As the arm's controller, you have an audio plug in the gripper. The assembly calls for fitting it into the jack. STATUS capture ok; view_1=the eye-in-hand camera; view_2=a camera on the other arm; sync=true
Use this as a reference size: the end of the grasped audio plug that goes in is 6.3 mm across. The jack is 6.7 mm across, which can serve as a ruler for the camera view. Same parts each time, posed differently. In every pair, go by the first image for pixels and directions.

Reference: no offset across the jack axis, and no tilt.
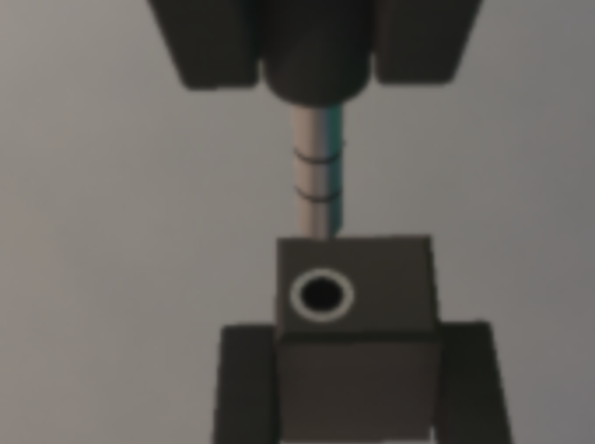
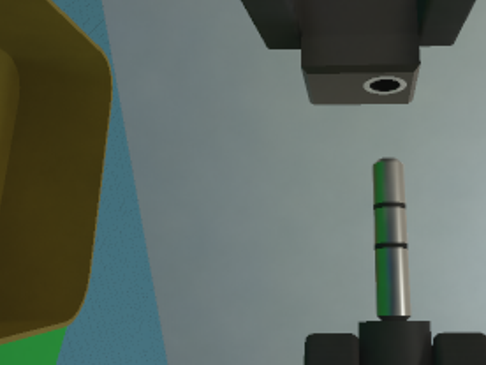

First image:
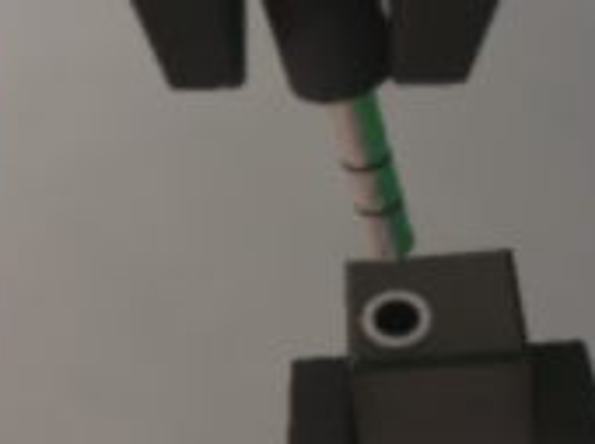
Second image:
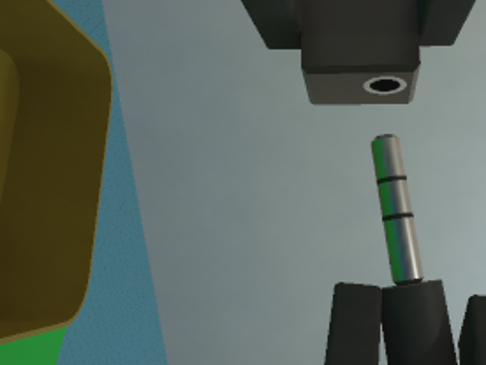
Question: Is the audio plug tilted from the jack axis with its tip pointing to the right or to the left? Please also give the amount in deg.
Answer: 7.4° right

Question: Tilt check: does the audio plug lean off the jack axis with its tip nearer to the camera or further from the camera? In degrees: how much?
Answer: 5.4° nearer
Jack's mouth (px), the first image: [396, 318]
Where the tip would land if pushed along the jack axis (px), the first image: [397, 297]

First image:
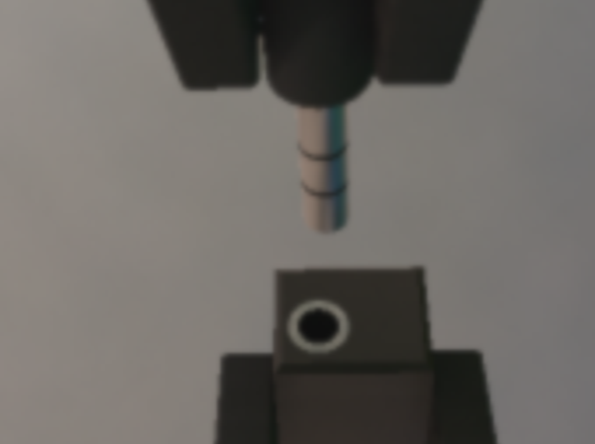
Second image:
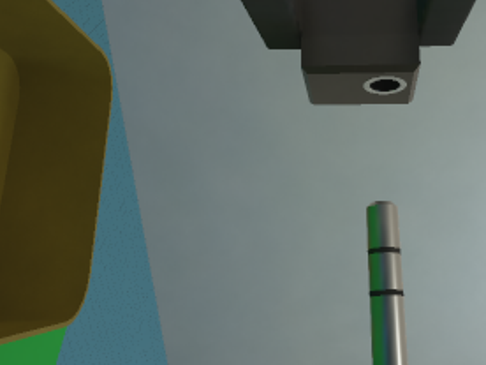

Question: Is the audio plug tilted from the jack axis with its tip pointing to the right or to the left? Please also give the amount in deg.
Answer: 1.1° right

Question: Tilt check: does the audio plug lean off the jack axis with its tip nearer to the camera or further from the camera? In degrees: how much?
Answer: 2.1° further
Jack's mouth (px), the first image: [318, 326]
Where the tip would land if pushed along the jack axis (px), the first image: [327, 318]

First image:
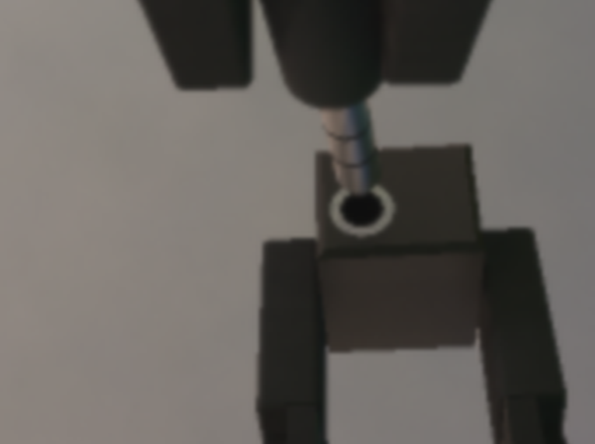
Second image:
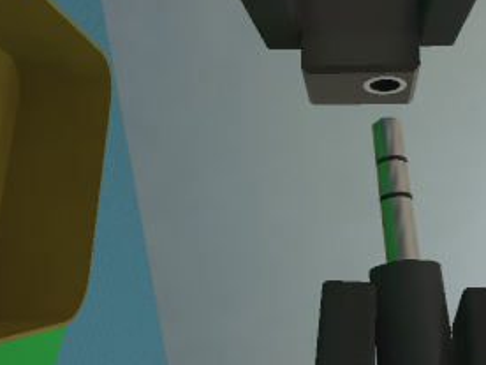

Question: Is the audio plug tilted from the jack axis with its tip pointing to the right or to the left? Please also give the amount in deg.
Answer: 4.1° right

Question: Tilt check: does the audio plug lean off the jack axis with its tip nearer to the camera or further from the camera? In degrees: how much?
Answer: 7.5° further
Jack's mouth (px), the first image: [362, 208]
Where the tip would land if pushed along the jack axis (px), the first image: [362, 208]
